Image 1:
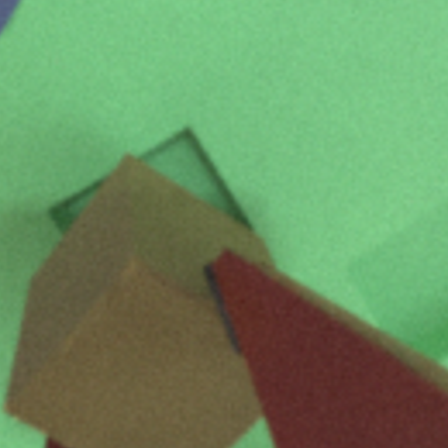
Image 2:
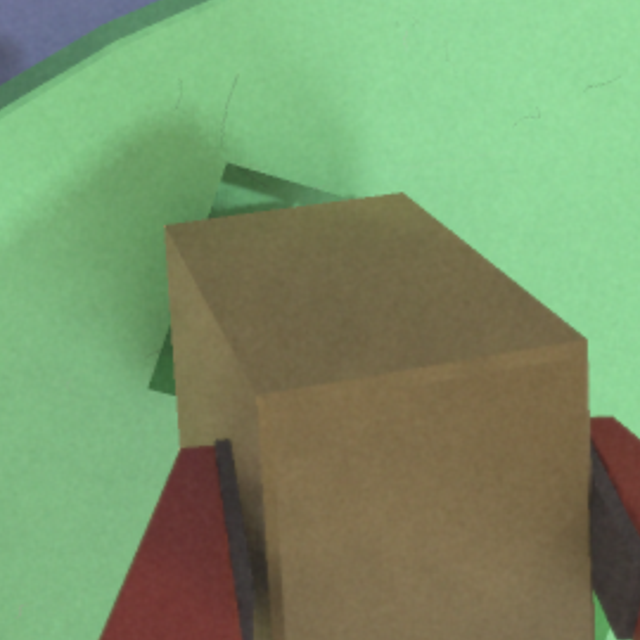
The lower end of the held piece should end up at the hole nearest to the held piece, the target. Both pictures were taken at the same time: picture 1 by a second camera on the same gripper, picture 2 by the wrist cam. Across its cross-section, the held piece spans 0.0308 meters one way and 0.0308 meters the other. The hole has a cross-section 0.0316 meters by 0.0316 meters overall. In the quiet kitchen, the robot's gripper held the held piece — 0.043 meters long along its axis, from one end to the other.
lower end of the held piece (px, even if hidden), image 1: (146,258)
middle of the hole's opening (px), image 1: (159,233)
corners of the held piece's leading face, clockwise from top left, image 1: (128,156), (256,237), (161,349), (37,275)
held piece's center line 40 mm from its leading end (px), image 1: (157,384)
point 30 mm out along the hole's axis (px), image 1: (170,313)
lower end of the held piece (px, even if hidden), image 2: (290,323)
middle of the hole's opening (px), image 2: (296,305)
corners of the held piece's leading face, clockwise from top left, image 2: (170,228), (393,197), (402,412), (185,450)
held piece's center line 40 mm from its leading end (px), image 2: (425,518)
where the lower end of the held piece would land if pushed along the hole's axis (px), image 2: (273,299)
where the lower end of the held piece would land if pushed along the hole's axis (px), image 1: (145,242)

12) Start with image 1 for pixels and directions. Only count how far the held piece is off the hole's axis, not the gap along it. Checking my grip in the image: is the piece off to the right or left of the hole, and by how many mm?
Left, 3 mm

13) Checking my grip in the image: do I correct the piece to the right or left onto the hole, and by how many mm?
Right, 3 mm

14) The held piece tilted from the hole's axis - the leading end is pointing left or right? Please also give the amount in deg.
0 deg

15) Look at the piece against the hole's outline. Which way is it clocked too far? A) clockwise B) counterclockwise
B

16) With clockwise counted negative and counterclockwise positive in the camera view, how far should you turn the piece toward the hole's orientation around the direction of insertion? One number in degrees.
-23°

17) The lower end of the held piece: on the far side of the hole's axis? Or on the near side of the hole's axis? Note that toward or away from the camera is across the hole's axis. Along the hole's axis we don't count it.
far side

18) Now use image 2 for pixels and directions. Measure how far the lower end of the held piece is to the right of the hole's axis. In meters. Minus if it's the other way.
-0.003
